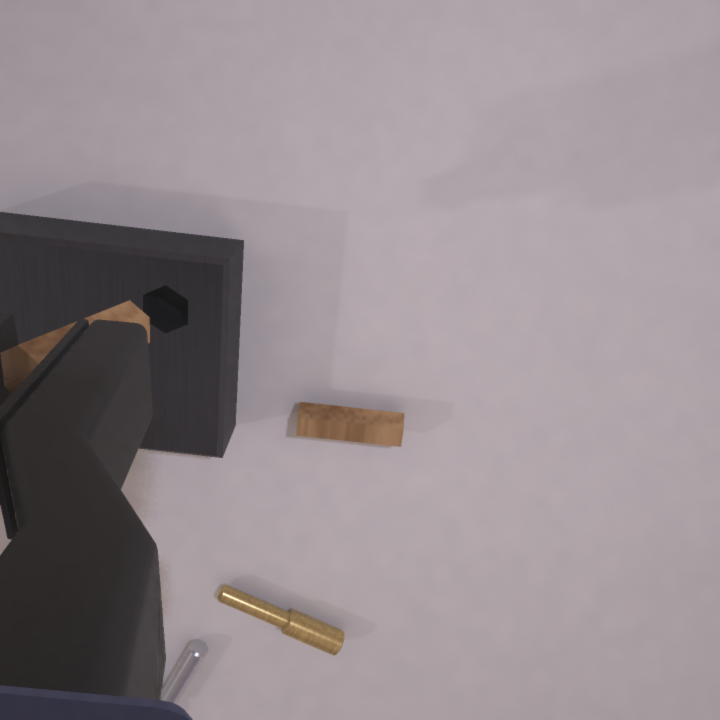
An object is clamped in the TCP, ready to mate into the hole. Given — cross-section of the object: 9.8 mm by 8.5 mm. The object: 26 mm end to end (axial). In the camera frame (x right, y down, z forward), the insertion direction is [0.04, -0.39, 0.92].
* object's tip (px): (130, 325)
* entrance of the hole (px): (165, 309)
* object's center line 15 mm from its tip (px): (73, 351)
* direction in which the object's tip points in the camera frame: [0.36, -0.32, 0.88]
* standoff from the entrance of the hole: 23.1 mm
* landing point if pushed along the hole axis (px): (166, 286)
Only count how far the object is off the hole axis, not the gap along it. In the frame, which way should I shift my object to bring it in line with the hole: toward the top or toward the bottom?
bottom
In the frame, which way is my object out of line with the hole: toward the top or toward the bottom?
top
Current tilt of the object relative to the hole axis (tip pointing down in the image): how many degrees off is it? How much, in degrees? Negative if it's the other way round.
3
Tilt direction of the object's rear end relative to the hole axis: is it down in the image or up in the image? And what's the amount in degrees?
3° up
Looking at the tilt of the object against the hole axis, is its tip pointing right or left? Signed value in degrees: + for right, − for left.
19
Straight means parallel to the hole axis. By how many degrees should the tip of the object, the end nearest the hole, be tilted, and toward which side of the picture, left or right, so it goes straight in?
19° to the left
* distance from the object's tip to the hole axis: 5.3 mm
